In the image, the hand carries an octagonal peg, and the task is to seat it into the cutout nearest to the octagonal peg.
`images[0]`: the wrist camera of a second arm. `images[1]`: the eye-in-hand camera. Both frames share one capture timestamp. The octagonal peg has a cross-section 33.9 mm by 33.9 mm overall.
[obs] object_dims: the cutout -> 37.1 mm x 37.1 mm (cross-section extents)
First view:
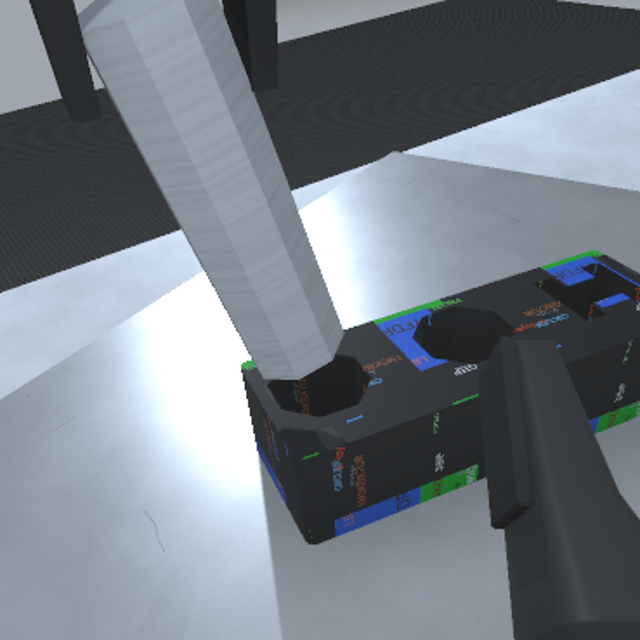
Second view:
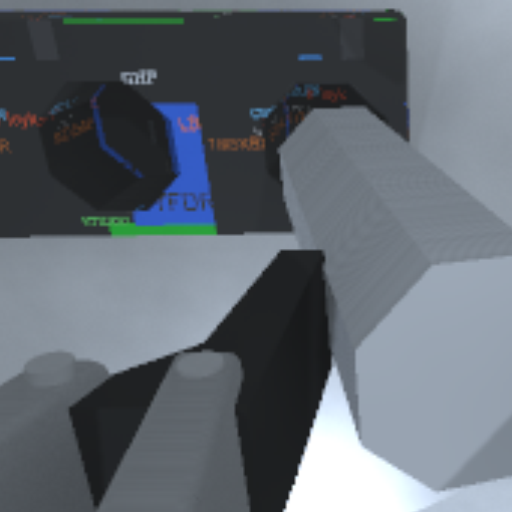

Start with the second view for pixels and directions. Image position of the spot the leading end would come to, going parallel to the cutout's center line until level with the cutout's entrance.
x=348, y=153

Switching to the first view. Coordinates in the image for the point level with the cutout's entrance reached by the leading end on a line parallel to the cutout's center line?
x=301, y=384

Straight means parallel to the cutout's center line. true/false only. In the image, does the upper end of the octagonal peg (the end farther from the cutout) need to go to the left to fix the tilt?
false

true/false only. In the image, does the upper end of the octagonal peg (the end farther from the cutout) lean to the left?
true

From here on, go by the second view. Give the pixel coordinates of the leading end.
x=342, y=169

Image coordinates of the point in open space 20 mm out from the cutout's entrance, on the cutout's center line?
x=317, y=162

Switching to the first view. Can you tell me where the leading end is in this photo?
x=296, y=345

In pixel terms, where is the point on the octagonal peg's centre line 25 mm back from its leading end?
x=273, y=293

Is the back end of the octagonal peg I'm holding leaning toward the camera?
Yes.

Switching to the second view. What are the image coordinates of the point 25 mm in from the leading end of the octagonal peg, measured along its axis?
x=358, y=192

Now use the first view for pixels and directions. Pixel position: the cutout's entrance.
x=319, y=382

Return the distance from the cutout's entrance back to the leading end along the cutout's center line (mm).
18

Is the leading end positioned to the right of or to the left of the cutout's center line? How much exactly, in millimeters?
7 mm left

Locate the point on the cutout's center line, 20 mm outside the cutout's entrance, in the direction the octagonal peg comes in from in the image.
x=315, y=339

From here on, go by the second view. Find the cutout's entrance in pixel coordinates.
x=326, y=146
